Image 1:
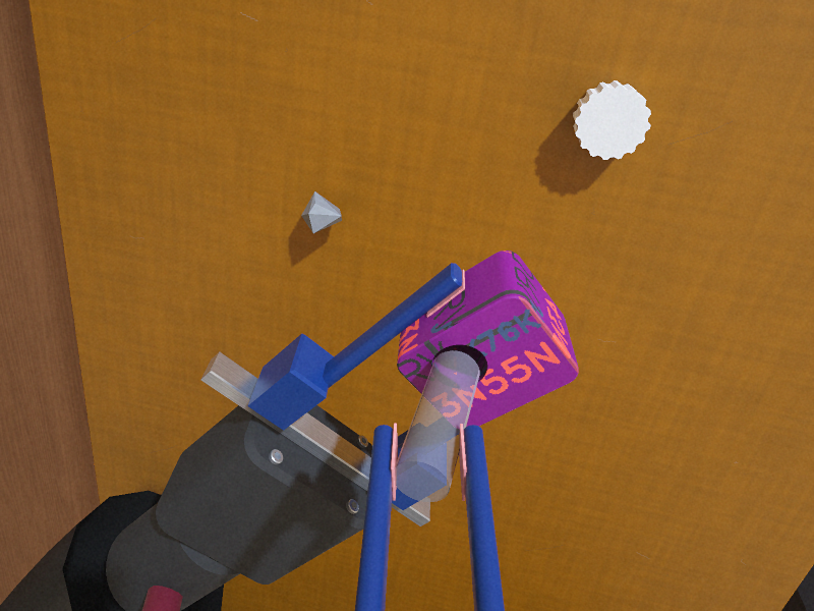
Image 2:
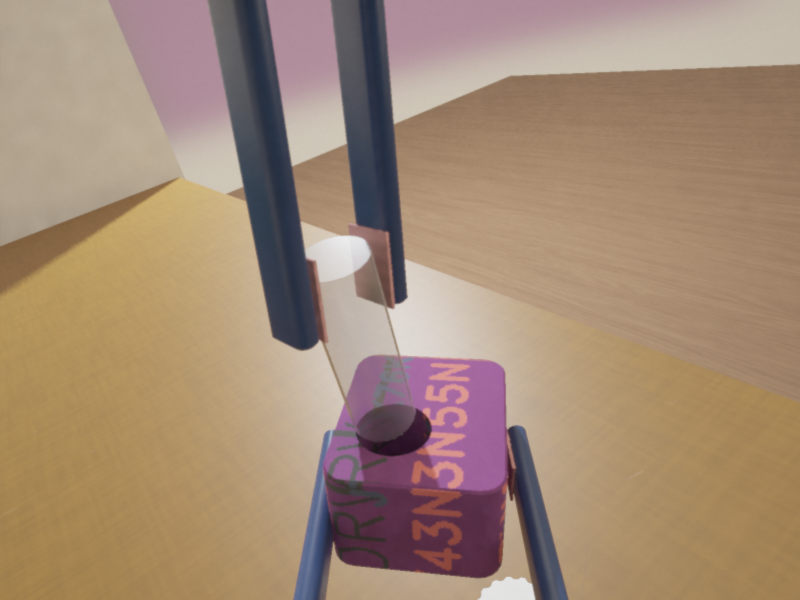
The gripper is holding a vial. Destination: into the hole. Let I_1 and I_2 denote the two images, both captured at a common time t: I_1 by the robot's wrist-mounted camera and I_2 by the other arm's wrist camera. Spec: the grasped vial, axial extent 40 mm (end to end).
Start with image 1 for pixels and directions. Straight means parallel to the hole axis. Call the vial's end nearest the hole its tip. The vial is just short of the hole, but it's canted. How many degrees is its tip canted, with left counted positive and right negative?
-12°
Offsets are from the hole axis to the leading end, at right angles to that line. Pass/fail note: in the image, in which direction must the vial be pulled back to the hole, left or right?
Right
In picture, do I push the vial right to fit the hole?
Yes
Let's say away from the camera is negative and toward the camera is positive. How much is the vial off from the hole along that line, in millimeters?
+1.6 mm
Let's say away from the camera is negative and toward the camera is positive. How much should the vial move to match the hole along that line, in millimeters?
-1.6 mm
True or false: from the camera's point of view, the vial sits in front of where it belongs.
True
